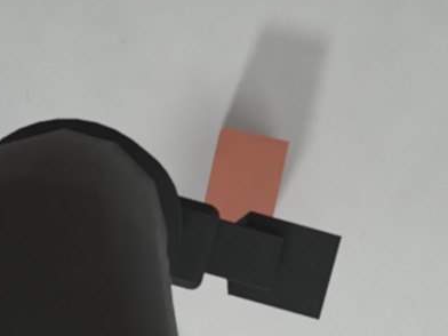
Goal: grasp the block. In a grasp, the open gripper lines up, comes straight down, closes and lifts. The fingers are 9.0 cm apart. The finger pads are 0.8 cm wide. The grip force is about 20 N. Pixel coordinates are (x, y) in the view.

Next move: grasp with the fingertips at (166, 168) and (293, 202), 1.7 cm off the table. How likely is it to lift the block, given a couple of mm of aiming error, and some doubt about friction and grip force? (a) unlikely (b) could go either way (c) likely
c
